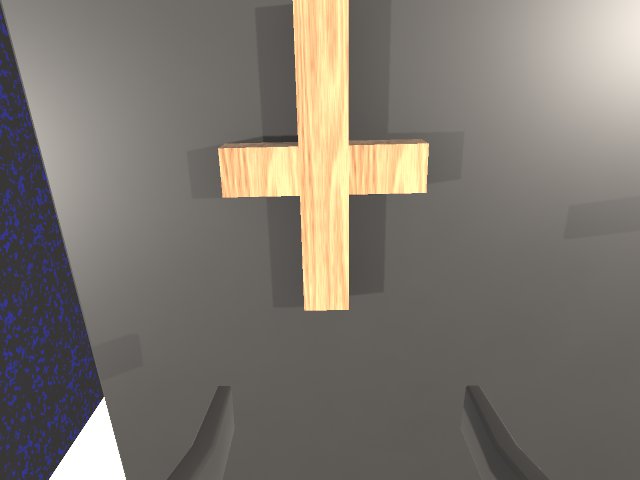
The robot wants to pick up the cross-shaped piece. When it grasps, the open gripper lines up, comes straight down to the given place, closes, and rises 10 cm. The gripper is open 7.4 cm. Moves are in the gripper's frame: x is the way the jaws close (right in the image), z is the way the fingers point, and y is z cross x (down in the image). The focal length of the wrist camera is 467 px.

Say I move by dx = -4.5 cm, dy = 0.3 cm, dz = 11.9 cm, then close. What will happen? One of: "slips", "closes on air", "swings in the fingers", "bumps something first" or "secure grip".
bumps something first

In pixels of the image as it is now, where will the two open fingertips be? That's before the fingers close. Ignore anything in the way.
(188, 272) and (320, 272)

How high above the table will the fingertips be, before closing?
0.9 cm
